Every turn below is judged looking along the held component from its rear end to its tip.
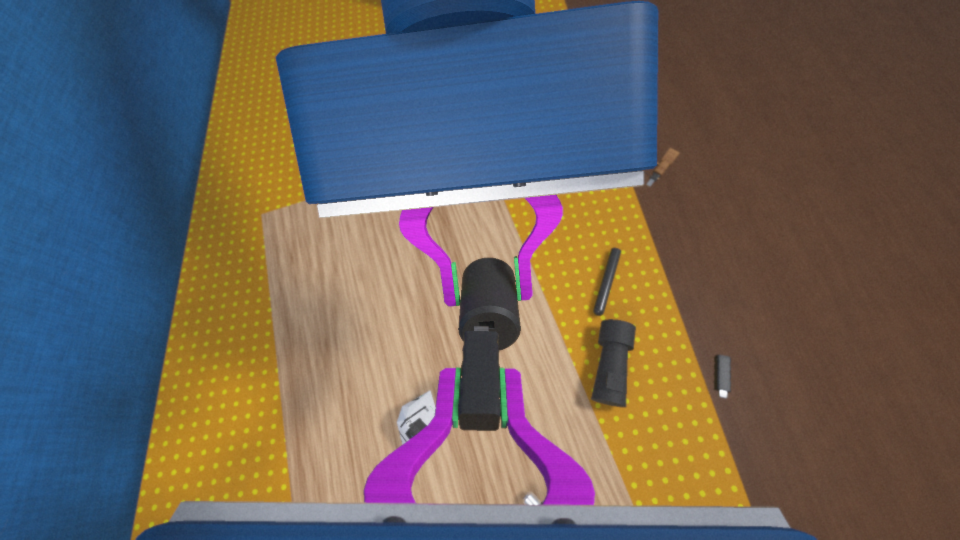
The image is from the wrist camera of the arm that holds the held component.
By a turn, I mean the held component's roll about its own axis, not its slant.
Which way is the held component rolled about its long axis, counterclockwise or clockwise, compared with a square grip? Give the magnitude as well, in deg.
0°
